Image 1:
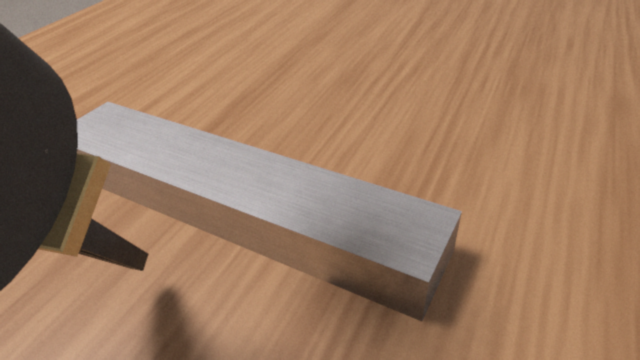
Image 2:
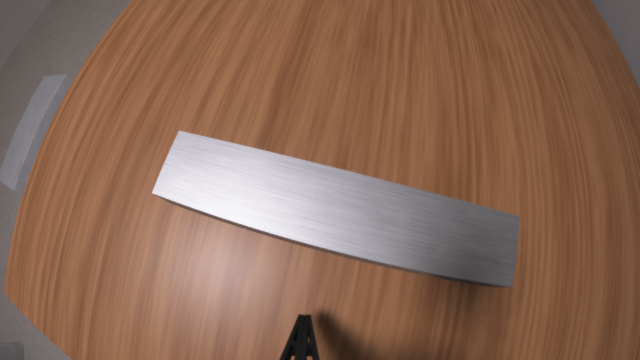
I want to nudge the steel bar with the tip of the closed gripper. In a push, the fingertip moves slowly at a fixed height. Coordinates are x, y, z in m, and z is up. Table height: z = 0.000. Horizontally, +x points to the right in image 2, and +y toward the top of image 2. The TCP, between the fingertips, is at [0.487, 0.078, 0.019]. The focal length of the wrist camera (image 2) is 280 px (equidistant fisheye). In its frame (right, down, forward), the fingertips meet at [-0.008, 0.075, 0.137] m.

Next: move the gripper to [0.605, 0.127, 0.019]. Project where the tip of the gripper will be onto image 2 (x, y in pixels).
[495, 224]

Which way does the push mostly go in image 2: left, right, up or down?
right

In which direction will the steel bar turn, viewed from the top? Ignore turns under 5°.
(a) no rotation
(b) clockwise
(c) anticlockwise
c
